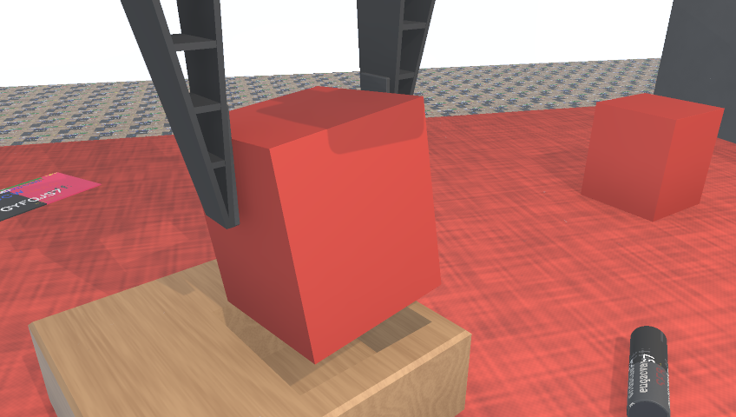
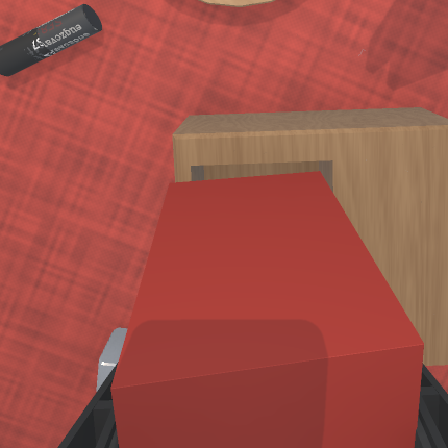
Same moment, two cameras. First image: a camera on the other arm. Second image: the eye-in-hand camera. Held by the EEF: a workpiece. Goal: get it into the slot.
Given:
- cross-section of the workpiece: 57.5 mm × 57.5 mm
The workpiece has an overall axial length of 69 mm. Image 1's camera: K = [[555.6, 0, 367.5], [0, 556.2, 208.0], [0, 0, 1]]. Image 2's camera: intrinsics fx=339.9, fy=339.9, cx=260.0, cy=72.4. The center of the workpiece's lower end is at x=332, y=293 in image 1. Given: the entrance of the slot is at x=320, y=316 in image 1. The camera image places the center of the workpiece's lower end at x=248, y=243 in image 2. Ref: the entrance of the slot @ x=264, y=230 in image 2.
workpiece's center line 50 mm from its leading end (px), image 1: x=308, y=167
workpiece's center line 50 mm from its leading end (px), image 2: x=265, y=377
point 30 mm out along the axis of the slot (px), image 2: x=266, y=281
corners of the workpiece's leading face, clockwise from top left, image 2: x=169, y=183, x=319, y=170, x=318, y=296, x=180, y=313
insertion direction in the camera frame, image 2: [-0.02, -0.10, 0.99]
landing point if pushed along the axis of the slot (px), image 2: x=249, y=232
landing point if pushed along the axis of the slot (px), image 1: x=332, y=309
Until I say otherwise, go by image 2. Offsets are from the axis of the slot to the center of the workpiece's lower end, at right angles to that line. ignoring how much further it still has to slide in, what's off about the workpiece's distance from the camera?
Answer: it's too far
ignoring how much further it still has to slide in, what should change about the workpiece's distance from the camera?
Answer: make it closer
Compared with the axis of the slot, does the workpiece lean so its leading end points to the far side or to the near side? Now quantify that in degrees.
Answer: near side, 5 degrees
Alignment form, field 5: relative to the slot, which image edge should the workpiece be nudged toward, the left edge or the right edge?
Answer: Right edge
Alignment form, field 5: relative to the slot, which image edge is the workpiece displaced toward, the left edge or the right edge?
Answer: Left edge
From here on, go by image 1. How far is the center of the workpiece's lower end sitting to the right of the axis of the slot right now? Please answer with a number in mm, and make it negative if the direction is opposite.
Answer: 4.6
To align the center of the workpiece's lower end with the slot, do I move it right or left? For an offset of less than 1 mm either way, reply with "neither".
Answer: left
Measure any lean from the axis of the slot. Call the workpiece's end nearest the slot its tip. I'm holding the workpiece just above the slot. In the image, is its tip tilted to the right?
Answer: Yes
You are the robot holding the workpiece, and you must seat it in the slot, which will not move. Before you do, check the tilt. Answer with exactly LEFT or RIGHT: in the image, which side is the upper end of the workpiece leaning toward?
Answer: LEFT
